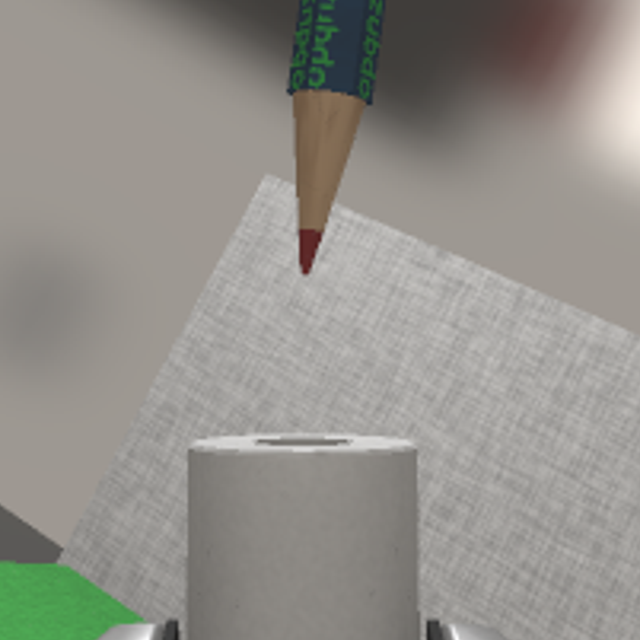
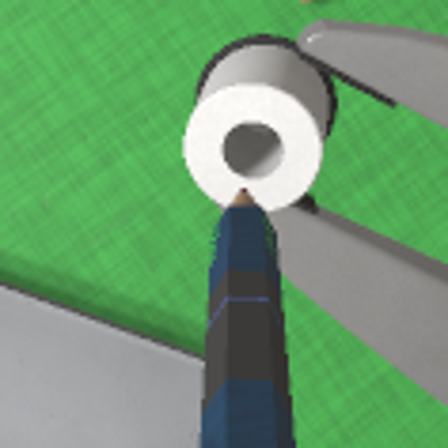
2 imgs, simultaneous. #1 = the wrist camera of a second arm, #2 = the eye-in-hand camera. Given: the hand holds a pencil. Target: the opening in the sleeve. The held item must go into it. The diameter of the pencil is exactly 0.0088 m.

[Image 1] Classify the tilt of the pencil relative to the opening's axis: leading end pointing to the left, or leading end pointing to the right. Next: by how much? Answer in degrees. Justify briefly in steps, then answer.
Leading end at (304, 274)
20 mm back along its center line: (331, 83)
If it were straight, that would be at (304, 83)
The difference has a component of 26.7 px to the right
At about 9.64 px/mm, that's 26.7 / 9.64 = 2.8 mm
Its tail end leans asin(2.8 / 20) = 8° that way, so its leading end points to the left
Final answer: 8° left
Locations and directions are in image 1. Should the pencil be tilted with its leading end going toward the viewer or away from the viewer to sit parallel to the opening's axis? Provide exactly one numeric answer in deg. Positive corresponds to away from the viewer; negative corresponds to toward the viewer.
-3
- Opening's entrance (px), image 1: (302, 441)
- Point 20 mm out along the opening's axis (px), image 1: (302, 243)
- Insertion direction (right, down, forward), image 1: [0.00, 0.99, -0.12]
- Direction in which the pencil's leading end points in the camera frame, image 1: [-0.14, 0.99, -0.07]
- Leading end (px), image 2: (243, 190)
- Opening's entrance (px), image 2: (253, 150)
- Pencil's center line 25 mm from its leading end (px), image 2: (244, 249)
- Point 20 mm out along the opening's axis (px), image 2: (239, 199)
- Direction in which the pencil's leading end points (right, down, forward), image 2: [-0.03, -0.17, 0.98]
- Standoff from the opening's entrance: 16.8 mm
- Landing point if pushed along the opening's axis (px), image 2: (254, 149)
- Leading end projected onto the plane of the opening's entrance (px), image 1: (305, 442)
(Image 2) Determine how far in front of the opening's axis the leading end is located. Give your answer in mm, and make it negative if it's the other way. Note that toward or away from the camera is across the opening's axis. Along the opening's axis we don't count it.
0.2
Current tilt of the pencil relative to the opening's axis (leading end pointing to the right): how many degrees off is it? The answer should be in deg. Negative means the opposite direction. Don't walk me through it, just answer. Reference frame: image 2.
-5
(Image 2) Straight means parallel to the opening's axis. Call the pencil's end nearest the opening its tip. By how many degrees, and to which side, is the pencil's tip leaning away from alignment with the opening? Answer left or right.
5 degrees, left
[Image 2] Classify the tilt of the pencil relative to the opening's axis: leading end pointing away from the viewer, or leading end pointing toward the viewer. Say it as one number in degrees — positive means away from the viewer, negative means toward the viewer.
7
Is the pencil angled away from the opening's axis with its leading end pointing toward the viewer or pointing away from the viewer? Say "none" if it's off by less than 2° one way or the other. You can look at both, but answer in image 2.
Away
